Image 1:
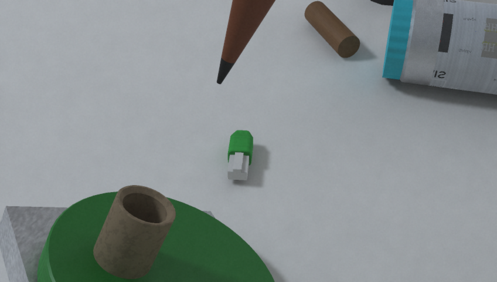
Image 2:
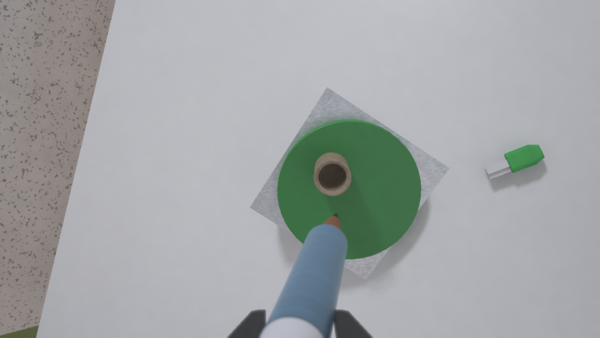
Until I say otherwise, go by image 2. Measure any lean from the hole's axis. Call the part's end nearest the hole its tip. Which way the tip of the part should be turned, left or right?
It should be turned to the left.

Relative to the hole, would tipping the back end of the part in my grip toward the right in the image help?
Yes

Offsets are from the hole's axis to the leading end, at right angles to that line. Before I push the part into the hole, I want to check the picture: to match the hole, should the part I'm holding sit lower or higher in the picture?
higher

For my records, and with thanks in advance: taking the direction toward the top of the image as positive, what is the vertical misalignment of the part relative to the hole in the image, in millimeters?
-6 mm
